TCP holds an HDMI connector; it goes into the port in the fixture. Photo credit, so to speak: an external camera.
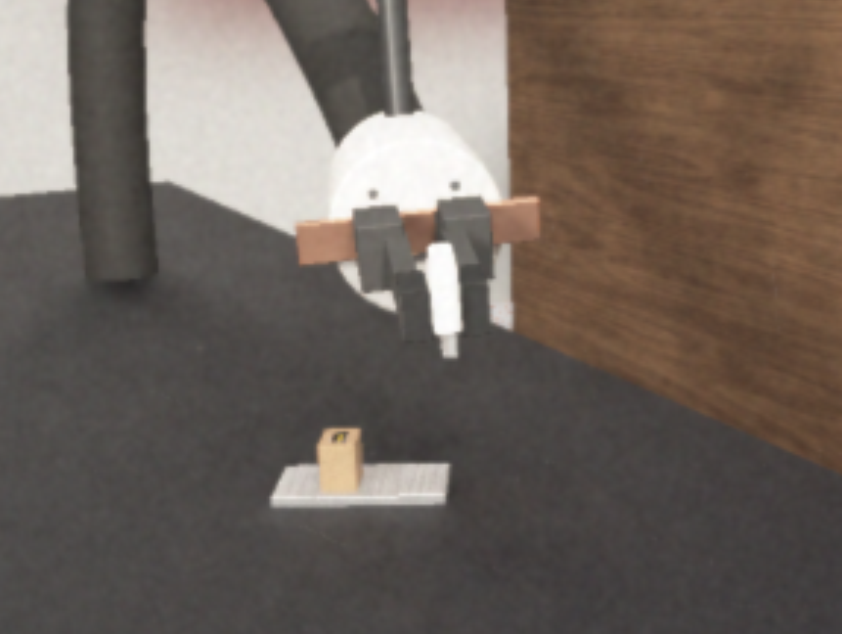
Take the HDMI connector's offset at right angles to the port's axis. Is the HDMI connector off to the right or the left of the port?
It's off to the right.
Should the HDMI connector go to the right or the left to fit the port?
It should go to the left.
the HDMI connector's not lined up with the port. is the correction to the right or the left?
to the left
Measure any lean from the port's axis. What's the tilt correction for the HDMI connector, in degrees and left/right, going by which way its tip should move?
3° left
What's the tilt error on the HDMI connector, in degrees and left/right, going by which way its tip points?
3° right
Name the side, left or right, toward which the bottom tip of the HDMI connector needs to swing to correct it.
left
